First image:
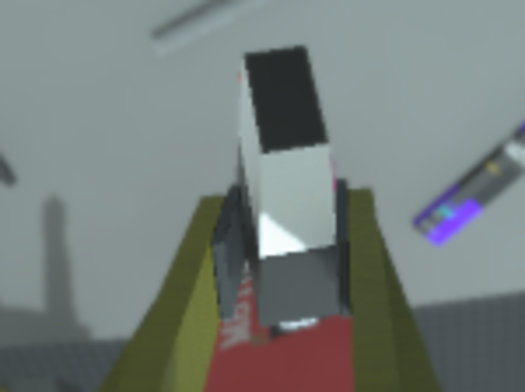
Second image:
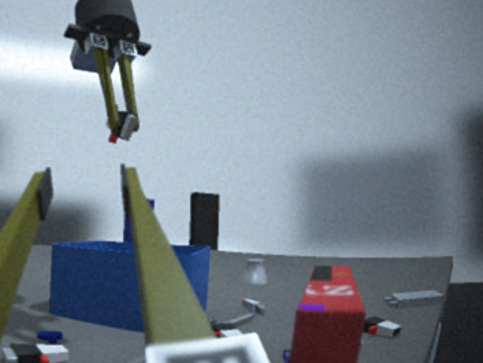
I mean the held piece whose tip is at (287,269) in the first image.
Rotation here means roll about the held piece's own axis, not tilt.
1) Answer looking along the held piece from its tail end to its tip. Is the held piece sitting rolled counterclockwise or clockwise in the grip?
Counterclockwise
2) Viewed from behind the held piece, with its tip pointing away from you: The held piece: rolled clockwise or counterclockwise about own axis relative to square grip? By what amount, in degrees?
Counterclockwise, 10°
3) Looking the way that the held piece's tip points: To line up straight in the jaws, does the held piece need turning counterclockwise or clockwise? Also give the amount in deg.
Clockwise, 10°
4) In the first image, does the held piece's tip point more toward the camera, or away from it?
Away
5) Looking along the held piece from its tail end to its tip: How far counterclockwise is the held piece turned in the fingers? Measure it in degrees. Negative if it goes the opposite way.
+10
